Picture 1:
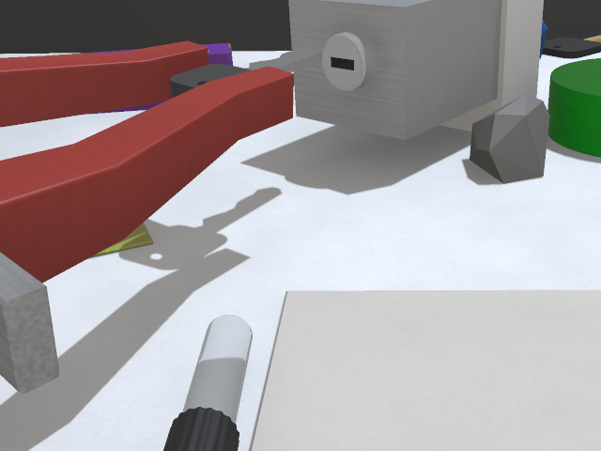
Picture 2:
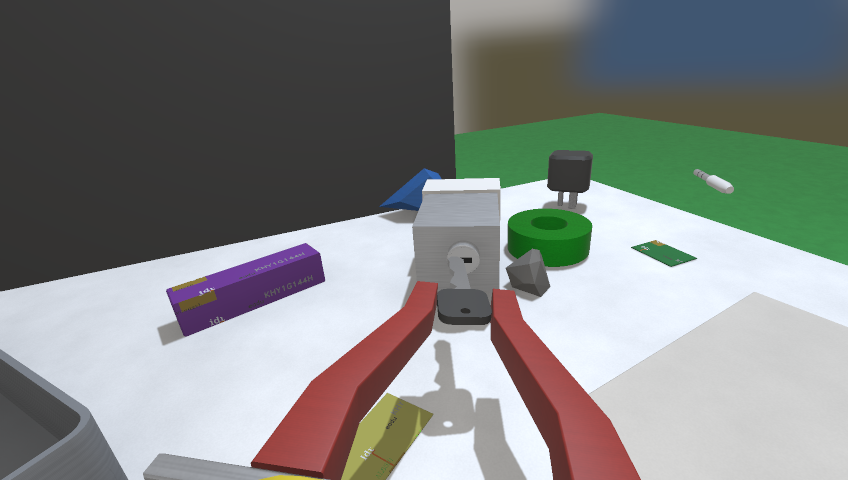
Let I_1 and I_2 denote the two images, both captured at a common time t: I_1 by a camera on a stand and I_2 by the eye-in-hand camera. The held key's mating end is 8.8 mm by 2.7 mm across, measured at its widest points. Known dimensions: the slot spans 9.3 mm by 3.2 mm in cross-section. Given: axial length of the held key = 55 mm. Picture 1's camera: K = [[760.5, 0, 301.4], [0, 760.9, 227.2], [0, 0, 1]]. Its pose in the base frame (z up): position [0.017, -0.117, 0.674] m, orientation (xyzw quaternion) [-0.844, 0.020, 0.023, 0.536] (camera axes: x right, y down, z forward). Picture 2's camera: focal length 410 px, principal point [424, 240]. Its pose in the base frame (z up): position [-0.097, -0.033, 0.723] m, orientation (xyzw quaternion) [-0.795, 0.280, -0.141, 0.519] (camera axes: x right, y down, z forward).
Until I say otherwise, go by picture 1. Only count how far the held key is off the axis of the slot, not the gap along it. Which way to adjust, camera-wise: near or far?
Near.
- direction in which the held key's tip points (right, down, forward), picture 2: [-0.02, -0.40, 0.91]
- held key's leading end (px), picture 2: [453, 258]
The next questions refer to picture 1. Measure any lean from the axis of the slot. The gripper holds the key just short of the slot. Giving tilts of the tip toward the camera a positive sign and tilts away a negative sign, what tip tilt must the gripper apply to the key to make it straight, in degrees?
+9.0°
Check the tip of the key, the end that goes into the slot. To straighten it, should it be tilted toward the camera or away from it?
Toward the camera
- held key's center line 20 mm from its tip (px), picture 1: [276, 65]
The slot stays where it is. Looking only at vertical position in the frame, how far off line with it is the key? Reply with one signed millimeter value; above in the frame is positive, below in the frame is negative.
+5.7 mm
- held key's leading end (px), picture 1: [315, 51]
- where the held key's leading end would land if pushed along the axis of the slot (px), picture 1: [331, 47]
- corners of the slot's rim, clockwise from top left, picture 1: [330, 56], [353, 60], [354, 70], [331, 67]
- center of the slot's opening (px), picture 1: [342, 63]
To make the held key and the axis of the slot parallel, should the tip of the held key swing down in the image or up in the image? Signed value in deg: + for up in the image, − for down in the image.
-1.9
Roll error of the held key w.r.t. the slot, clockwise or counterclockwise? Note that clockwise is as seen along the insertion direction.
clockwise
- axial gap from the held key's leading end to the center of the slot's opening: 7.1 mm
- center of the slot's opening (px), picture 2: [463, 260]
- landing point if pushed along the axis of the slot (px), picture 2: [454, 252]
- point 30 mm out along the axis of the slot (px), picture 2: [459, 290]
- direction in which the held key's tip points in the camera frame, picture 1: [0.56, -0.37, 0.74]
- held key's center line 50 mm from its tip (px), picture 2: [465, 314]
